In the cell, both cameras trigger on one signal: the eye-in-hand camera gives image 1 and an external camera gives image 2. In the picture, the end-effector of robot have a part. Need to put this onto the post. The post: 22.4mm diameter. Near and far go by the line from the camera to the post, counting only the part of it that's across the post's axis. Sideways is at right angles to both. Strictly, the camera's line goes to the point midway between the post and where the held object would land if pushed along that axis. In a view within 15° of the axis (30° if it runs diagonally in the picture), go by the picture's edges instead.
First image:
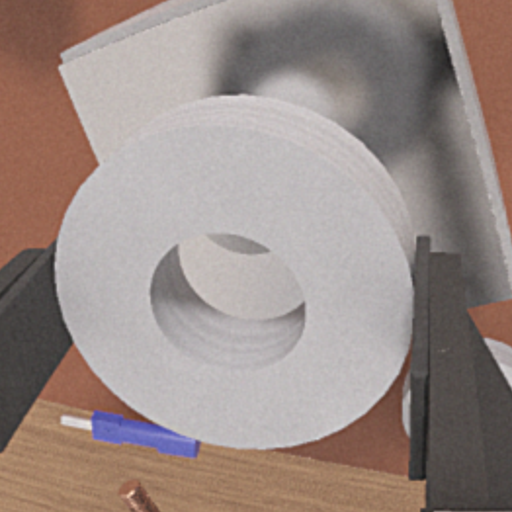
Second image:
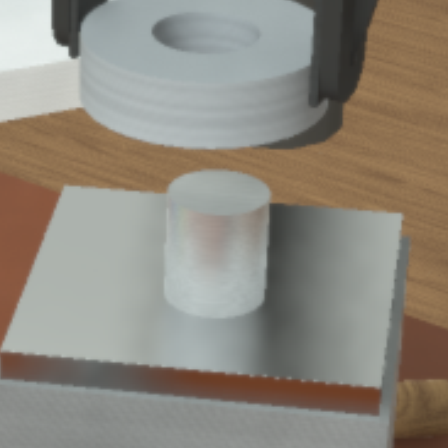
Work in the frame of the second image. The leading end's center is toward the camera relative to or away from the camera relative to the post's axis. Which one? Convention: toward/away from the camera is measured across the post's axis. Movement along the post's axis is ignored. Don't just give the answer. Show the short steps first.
The second image: leading end at [203, 96], post at [218, 192]
The first image: leading end at [248, 258], post at [245, 200]
Let g be the gap along the axis, d the offset away from the second image's camera, and s the offset to the right in the second image
s ≈ -4.3 mm
In the second image it looks 20.3 mm out along the axis: 0.9 g + 0.44 d = 20.3
In the first image it looks 4.8 mm across the axis (right is positive): 0.8 d - 0.59 s = 4.8
Solving: g = 21.2 mm, d = 2.8 mm
Final answer: away

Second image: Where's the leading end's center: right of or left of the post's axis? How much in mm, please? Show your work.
Leading end at [203, 96], post at [218, 192]
Gap along the axis ≈ 21.3 mm
Pushed straight on, it lands at [199, 185]
Its miss has a component of 19.7 px left
Scale that way ≈ 4.59 px/mm
Offset = 19.7 / 4.59 = 4.3 mm
Final answer: left, 4.3 mm

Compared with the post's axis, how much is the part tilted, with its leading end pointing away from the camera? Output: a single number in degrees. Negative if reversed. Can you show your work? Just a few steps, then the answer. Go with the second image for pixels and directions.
If it were straight, the part would be seen about 66° from end-on
It's seen about 66° from end-on
Its rear end leans 66 - 66 = 0°
Final answer: 0

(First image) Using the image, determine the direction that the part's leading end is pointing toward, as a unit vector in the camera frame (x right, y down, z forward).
[0.03, -0.52, 0.86]

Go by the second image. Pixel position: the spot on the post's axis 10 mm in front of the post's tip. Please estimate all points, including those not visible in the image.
[220, 150]

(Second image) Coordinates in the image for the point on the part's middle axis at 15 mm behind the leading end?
[205, 32]

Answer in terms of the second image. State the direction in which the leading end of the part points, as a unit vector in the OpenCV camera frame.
[0.01, 0.88, 0.48]

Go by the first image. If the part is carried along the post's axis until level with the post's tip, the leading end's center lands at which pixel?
[272, 205]
